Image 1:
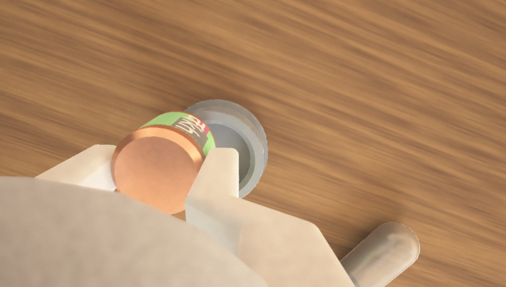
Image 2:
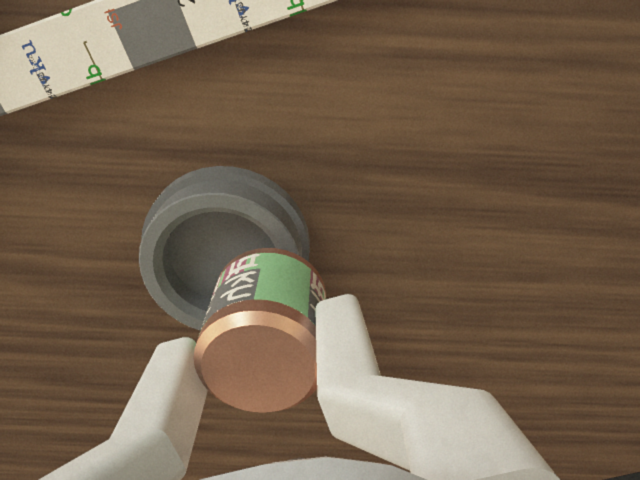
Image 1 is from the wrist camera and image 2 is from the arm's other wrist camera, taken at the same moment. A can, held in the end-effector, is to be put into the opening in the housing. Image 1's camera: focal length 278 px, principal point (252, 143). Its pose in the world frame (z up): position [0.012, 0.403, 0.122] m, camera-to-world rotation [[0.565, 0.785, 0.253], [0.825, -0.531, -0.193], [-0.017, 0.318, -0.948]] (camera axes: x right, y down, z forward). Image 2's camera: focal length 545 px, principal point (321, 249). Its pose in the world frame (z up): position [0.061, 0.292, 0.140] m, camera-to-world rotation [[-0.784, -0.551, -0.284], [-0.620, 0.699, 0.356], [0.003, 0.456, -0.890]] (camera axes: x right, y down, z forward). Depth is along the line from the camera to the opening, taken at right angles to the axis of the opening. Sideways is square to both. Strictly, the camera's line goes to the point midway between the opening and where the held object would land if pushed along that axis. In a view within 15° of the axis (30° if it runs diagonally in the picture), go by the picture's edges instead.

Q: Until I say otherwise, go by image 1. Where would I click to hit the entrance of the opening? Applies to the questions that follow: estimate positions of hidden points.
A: (213, 160)
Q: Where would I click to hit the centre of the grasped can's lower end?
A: (180, 145)
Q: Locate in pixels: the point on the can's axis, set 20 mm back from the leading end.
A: (166, 163)
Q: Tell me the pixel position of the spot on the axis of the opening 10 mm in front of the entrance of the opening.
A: (209, 170)
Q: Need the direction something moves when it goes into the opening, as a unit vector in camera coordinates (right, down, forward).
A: [0.02, -0.32, 0.95]
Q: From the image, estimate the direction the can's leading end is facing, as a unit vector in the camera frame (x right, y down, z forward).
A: [-0.01, -0.29, 0.96]
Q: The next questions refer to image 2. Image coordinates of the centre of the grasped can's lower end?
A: (271, 291)
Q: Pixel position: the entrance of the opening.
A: (220, 269)
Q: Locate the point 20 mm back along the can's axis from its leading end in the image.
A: (263, 340)
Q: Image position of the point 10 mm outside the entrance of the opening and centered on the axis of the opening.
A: (213, 288)
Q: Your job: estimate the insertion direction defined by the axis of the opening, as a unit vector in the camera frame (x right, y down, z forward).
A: [0.00, -0.46, 0.89]
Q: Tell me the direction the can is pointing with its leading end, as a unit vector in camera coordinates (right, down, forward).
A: [0.02, -0.49, 0.87]
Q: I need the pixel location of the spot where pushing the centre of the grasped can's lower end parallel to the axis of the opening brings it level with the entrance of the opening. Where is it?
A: (273, 283)
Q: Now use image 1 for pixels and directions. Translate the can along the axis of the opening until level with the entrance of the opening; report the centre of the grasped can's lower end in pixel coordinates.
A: (183, 141)
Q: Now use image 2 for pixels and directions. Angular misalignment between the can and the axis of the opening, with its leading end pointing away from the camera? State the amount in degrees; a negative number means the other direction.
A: -2
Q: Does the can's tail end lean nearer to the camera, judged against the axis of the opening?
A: No
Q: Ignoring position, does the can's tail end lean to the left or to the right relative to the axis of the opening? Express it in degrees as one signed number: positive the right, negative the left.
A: -1
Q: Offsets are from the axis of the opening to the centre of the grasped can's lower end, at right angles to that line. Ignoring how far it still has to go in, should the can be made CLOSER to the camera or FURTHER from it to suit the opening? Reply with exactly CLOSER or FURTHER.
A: CLOSER
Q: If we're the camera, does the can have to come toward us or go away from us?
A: toward us
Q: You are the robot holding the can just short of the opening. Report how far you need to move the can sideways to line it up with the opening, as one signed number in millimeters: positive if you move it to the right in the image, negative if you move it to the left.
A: -14.4 mm
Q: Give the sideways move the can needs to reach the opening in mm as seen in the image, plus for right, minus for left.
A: -14.4 mm
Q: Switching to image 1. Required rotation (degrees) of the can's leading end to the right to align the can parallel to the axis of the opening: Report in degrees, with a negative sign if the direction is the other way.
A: 1
